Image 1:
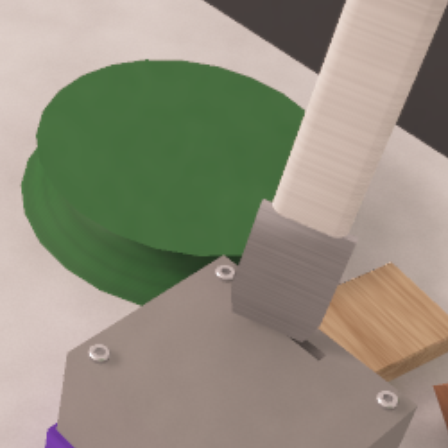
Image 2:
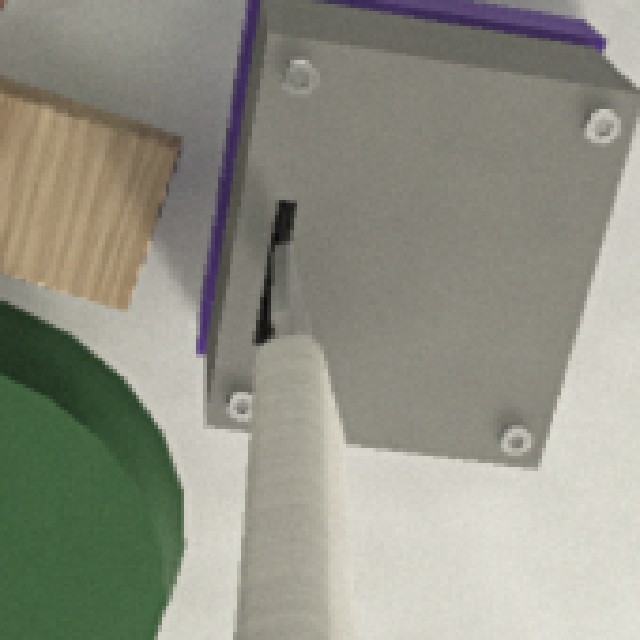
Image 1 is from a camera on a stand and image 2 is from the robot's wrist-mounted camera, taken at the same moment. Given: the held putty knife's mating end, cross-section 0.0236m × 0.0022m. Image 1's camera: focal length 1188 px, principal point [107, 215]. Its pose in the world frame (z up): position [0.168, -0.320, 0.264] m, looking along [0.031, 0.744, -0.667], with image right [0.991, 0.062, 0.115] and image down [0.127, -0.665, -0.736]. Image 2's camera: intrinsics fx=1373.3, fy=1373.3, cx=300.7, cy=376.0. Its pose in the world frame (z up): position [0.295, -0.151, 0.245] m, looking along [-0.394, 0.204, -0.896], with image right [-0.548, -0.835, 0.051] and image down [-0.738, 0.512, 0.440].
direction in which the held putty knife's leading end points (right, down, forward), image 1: [-0.18, 0.74, 0.65]
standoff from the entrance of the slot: 1.8 mm
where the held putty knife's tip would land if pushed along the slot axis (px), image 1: [266, 330]
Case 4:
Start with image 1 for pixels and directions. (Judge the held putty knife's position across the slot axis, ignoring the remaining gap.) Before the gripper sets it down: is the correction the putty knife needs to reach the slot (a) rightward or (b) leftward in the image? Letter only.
a
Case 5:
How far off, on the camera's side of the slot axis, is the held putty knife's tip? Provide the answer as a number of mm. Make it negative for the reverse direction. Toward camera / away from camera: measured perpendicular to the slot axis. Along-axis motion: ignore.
2.7
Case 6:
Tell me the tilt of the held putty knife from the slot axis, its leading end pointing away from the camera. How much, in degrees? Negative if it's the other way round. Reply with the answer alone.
-2
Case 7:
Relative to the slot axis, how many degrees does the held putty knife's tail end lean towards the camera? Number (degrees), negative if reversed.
-2
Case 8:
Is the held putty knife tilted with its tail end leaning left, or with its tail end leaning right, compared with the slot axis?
right
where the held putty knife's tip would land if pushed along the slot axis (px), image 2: [300, 294]
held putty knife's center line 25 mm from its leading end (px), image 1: [295, 254]
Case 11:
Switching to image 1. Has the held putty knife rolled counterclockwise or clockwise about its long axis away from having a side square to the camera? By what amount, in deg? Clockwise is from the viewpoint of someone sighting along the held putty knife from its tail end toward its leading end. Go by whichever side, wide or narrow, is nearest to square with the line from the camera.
2° clockwise
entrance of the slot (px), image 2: [274, 274]
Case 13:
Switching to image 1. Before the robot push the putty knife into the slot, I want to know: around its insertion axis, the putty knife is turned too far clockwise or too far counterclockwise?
Too far counterclockwise
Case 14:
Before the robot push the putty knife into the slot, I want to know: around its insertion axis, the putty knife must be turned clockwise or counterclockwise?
Clockwise
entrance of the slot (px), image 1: [285, 328]
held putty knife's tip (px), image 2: [300, 299]
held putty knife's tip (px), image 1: [267, 325]
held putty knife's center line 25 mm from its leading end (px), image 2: [300, 362]
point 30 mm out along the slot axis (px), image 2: [282, 357]
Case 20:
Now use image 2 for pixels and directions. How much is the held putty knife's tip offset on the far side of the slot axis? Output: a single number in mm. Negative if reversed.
3.8
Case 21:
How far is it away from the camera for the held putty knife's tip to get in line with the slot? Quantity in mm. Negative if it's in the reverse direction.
-3.8
